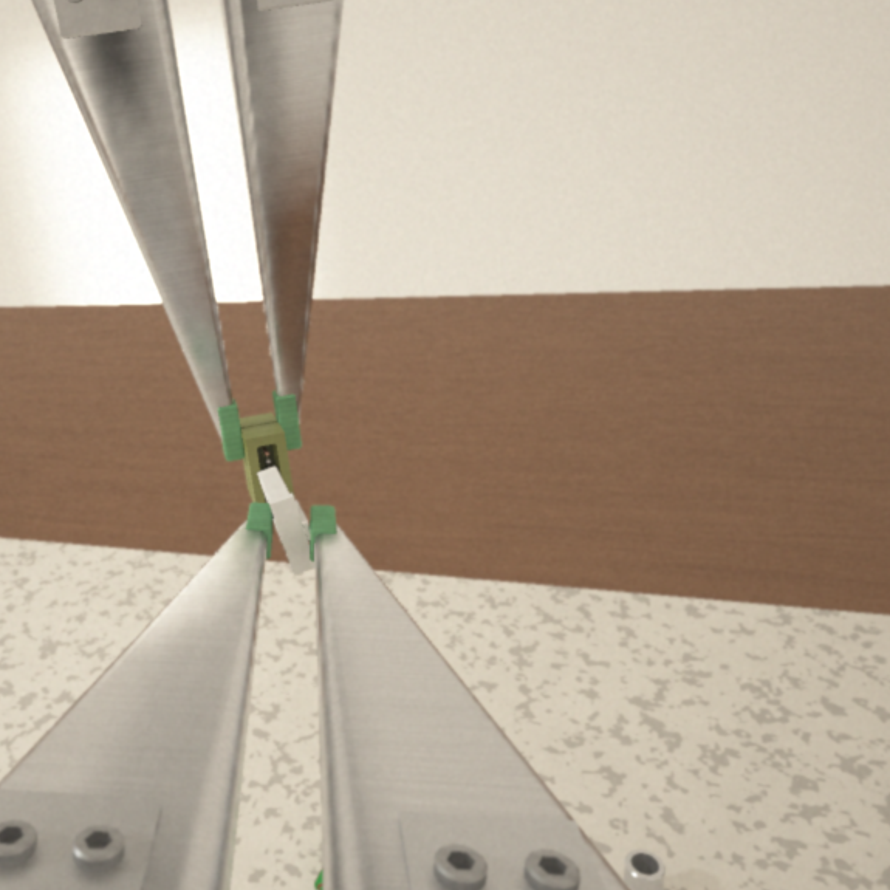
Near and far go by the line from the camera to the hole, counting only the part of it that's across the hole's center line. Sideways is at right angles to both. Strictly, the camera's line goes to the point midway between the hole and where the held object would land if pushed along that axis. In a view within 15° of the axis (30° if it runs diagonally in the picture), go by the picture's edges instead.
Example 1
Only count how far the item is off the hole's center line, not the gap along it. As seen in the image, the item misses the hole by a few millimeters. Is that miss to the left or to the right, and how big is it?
To the left, 1.3 mm

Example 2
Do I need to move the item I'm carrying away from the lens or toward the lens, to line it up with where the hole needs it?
I need to move it away from the lens.

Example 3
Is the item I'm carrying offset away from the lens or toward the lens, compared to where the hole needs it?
It's offset toward the lens.

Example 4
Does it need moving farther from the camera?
Yes.

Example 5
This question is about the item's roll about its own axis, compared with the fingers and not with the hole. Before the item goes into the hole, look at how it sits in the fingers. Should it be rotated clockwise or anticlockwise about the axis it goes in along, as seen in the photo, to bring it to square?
It should be rotated clockwise.

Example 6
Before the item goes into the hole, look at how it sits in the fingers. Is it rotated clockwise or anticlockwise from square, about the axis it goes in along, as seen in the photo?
It's rotated anticlockwise from square.

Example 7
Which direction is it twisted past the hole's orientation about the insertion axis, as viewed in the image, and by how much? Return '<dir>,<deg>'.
counterclockwise,9

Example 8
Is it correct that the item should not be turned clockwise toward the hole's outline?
No

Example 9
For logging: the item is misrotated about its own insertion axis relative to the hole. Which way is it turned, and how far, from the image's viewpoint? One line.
counterclockwise 9 degrees
